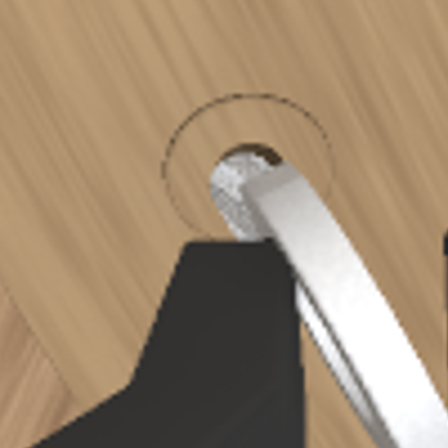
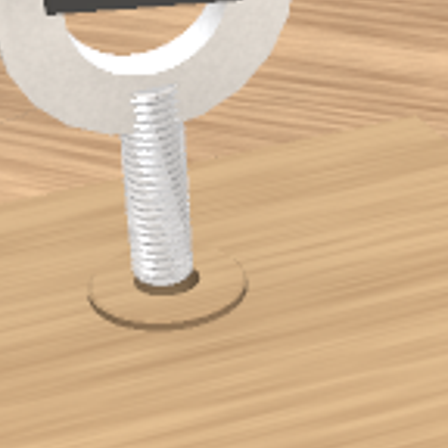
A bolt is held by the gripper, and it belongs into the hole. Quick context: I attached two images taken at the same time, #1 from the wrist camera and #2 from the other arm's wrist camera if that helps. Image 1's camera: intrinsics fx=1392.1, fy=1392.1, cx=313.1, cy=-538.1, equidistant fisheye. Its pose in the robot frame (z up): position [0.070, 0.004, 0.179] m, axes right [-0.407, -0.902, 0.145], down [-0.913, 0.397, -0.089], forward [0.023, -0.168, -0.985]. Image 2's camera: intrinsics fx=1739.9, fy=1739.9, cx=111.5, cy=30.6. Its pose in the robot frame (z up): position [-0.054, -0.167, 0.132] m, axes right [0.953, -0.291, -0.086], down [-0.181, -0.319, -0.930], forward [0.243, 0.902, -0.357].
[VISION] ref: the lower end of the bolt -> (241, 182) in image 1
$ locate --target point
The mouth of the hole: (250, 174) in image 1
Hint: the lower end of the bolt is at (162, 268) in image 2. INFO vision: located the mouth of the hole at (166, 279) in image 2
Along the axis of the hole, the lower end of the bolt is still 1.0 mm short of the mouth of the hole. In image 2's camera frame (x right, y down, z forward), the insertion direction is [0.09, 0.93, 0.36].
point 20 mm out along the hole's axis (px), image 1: (270, 248)
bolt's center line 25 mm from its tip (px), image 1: (303, 270)
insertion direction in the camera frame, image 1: [-0.14, 0.09, 0.99]
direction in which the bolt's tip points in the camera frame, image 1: [-0.30, 0.12, 0.95]
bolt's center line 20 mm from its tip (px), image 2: (152, 136)
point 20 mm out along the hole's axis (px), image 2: (154, 135)
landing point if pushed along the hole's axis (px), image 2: (163, 274)
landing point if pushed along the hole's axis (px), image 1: (240, 179)
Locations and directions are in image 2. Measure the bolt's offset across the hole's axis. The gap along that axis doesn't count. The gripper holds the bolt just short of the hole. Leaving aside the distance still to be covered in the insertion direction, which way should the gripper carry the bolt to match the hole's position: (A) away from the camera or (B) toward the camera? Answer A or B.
B
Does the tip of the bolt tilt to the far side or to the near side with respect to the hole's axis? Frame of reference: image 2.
far side
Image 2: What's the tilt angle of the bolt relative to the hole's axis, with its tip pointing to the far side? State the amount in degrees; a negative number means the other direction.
9
